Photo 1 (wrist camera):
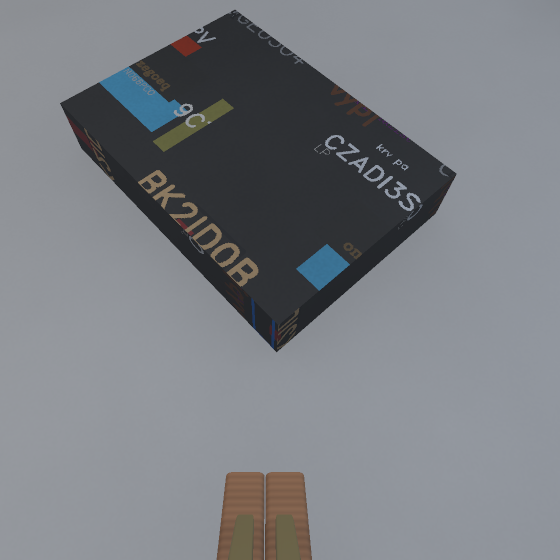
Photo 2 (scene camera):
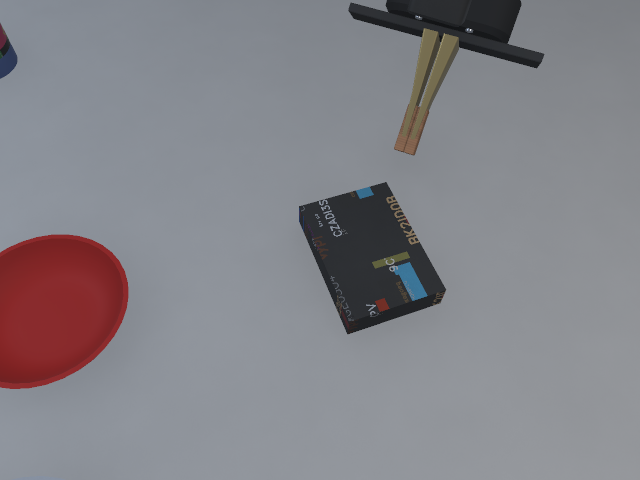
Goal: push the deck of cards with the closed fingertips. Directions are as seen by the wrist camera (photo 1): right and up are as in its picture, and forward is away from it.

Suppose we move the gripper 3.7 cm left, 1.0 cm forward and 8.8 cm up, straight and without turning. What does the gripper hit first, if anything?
Nothing
